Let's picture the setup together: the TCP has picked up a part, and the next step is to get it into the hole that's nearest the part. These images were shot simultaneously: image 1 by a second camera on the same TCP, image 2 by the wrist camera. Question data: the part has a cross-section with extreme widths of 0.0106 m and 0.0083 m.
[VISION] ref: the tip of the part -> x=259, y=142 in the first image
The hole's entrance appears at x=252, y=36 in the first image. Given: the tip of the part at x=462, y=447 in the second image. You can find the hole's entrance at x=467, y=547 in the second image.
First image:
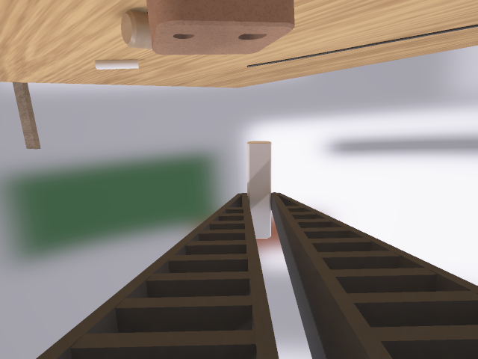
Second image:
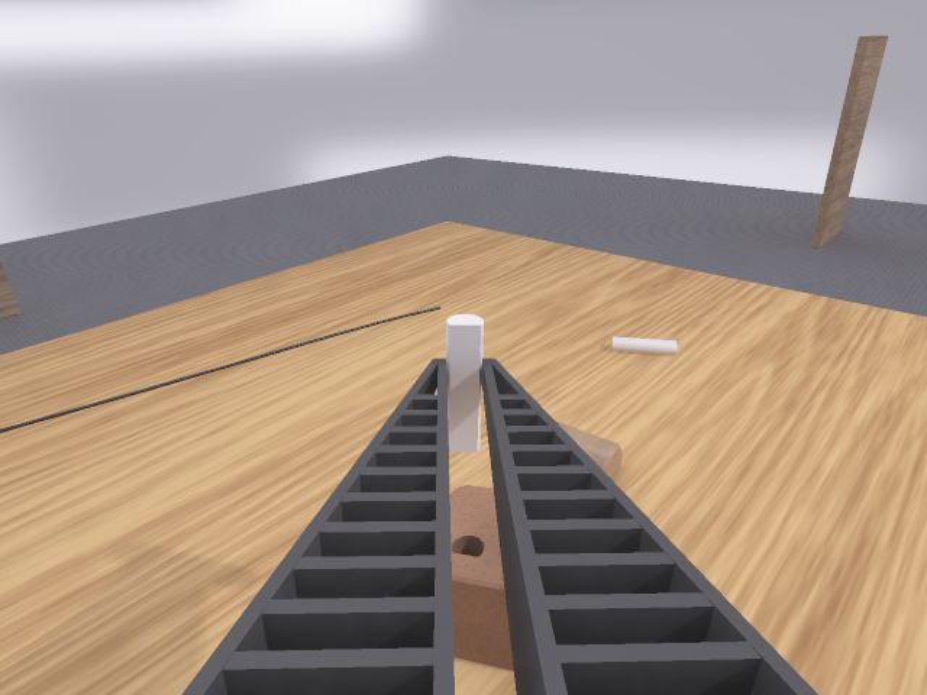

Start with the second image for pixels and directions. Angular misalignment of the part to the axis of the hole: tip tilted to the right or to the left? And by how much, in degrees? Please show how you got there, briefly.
Tip at x=462, y=447
30 mm back along its center line: x=464, y=360
If it were straight, that would be at x=458, y=362
The difference has a component of 6.0 px to the right
At about 3.45 px/mm, that's 6.0 / 3.45 = 1.7 mm
Its tail end leans asin(1.7 / 30) = 3° that way, so its tip points to the left
Final answer: left, 3°
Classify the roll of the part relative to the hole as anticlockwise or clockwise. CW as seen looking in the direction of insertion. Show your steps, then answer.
Across its tip, its midline runs from x=445, y=447 to x=479, y=447
Matched to the hole, that would run from x=446, y=444 to x=479, y=450
So it's rolled about 18° anticlockwise
Final answer: anticlockwise
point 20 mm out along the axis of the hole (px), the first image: x=255, y=88
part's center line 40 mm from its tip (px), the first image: x=259, y=230
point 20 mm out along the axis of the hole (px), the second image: x=465, y=501
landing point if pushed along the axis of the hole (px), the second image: x=467, y=546
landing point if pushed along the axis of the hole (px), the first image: x=252, y=36
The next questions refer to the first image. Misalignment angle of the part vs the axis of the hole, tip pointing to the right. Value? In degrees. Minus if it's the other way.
3
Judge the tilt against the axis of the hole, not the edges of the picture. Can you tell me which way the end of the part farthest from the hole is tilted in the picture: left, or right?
Left
